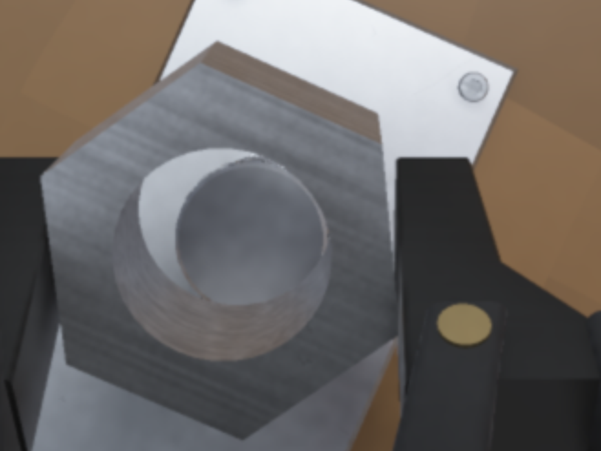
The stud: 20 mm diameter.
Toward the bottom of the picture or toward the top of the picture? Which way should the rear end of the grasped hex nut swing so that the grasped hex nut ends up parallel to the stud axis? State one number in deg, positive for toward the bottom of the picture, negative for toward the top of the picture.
-10.3
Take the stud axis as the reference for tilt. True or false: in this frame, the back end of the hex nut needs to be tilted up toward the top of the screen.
True
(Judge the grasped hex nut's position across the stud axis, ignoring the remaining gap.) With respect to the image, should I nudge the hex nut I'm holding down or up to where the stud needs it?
down
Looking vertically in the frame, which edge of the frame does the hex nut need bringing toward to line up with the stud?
The bottom edge
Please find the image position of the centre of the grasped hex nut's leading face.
(236, 211)
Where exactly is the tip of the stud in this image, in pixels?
(250, 239)
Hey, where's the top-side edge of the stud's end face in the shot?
(251, 167)
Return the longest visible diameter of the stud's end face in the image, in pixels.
145 px
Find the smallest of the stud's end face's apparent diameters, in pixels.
143 px
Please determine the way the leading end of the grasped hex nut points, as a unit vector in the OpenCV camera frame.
[0.00, -0.17, 0.99]
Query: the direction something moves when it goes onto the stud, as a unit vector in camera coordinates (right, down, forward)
[0.00, 0.01, 1.00]
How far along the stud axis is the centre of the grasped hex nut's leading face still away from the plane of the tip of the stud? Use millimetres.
Hard to tell from nearly end-on: probably 21 to 40 mm. A side view would help.
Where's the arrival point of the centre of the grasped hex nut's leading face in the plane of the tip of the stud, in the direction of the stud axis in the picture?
(252, 197)
